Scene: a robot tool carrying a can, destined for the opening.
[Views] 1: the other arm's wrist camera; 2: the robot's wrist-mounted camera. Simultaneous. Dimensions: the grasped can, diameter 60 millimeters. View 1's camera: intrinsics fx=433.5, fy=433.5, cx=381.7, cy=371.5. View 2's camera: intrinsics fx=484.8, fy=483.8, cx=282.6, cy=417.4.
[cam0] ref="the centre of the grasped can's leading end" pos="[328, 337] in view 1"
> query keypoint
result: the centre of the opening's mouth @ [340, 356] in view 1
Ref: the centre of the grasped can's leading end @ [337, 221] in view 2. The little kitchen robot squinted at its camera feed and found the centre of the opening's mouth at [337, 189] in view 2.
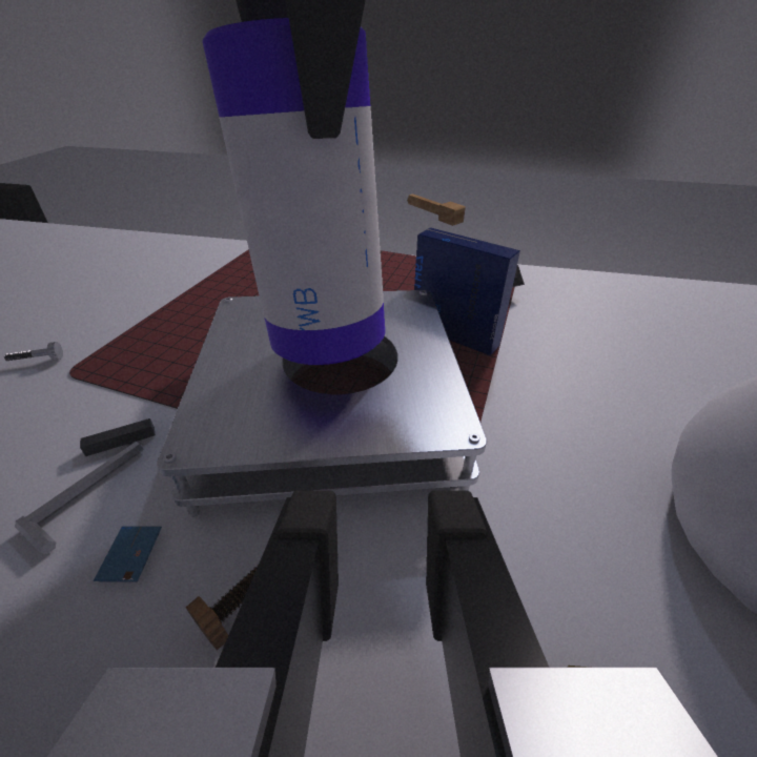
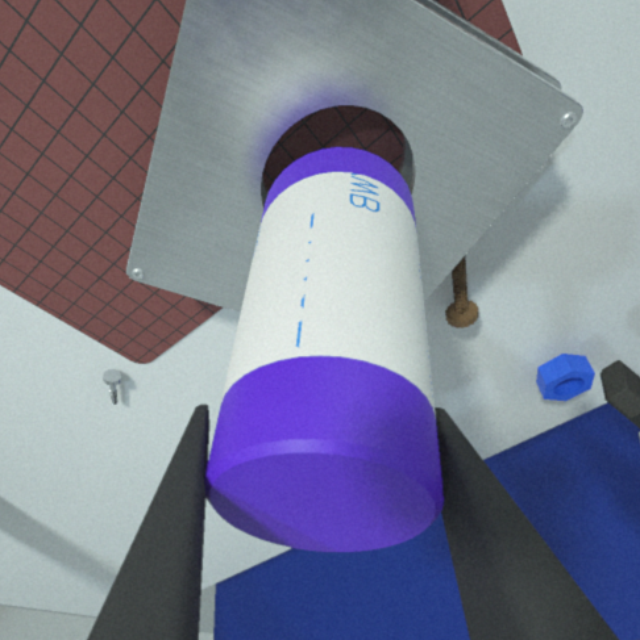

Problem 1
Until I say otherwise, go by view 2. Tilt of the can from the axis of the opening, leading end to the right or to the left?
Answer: Right
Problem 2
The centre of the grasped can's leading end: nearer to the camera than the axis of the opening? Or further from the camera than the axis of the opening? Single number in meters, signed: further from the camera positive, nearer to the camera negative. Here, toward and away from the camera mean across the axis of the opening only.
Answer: 0.0052
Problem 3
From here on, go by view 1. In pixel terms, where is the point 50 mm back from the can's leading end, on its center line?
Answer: [315, 241]
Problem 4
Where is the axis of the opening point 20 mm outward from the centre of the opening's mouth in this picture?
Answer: [338, 325]
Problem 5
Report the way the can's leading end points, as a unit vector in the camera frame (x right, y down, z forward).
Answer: [0.06, 0.85, 0.52]
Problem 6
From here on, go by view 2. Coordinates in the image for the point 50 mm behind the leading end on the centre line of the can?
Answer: [332, 304]
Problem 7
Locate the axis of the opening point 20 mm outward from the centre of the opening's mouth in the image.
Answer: [342, 217]
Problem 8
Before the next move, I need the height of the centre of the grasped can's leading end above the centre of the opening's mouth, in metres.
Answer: 0.0137 m
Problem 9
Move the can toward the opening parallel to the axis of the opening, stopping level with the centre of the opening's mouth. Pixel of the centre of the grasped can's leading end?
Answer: [334, 202]
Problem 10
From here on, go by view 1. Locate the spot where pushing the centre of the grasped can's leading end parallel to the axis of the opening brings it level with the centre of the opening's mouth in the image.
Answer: [330, 358]
